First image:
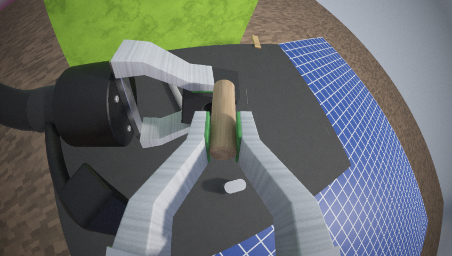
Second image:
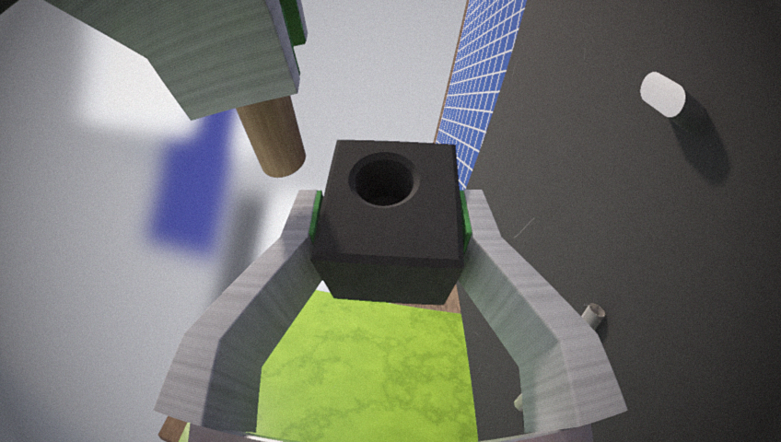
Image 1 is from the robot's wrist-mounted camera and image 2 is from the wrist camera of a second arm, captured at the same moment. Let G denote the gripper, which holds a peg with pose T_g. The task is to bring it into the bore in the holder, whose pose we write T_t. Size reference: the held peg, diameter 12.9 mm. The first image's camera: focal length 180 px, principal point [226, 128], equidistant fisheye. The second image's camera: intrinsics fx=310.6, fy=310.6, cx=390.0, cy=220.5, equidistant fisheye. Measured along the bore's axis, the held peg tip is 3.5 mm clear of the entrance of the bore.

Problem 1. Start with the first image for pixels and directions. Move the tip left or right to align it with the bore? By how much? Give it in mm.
6.2 mm left
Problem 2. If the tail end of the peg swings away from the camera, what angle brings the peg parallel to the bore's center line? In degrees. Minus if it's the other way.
-1.7
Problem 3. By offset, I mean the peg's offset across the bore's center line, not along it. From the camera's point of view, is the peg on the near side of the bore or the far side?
The near side.
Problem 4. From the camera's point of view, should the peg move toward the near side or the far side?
Toward the far side.
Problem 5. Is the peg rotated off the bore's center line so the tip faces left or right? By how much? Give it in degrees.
0.6 deg right
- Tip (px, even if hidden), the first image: [223, 86]
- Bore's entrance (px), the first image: [213, 111]
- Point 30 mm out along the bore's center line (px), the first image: [212, 146]
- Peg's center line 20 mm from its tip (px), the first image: [223, 110]
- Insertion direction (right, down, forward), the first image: [-0.01, -0.80, 0.60]
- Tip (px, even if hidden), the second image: [284, 162]
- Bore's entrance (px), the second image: [383, 177]
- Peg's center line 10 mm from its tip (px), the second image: [275, 136]
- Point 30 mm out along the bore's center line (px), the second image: [380, 82]
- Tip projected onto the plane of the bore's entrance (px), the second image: [287, 170]
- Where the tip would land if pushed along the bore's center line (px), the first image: [223, 83]
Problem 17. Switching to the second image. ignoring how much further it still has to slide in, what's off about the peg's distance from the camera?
it's too far
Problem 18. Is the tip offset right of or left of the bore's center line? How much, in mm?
25.3 mm left
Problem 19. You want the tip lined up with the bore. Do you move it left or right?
Right
